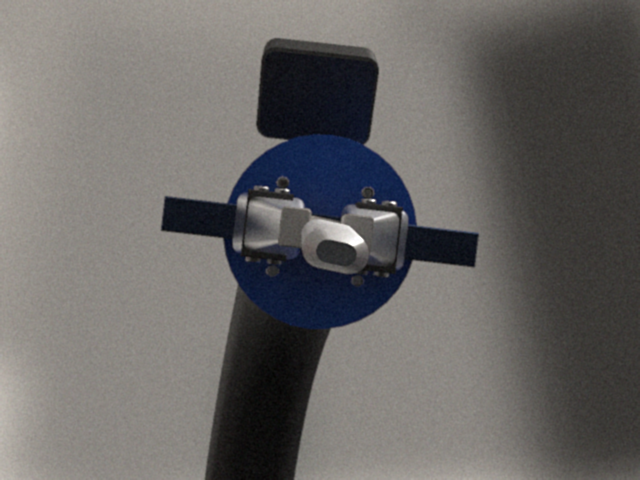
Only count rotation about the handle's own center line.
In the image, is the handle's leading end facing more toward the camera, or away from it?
toward
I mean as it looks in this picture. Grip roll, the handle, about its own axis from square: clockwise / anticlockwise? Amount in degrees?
5 degrees clockwise
